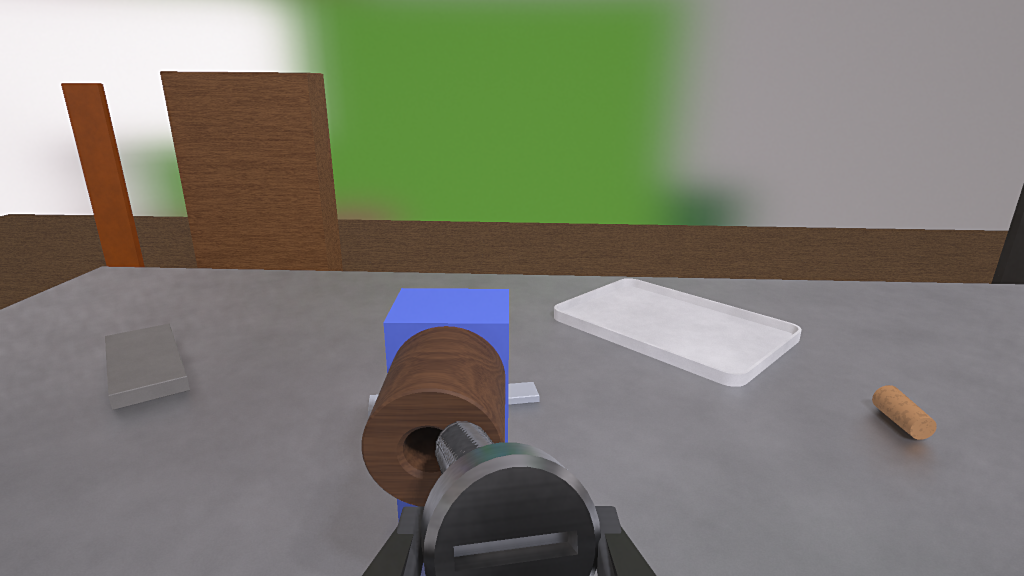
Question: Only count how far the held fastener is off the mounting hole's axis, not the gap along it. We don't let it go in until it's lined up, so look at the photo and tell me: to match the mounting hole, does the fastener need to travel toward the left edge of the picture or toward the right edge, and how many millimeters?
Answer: Toward the left edge, 12 mm
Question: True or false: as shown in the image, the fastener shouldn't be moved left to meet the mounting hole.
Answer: False
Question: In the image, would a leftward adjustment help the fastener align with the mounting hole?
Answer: Yes
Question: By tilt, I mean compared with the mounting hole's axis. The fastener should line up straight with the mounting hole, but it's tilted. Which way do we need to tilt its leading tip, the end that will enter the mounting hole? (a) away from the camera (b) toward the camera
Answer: b
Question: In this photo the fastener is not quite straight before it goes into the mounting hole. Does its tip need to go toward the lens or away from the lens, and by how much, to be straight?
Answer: Toward the lens, 25°
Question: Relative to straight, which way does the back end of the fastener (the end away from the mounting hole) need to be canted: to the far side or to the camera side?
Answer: Far side
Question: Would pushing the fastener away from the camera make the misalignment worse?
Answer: No
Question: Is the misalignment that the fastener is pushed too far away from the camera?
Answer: No
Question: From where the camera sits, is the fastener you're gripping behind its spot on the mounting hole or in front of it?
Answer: In front
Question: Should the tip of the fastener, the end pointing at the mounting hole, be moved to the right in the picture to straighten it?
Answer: Yes
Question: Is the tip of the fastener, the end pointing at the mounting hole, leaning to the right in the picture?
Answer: No
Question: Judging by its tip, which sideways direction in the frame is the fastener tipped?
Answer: Left
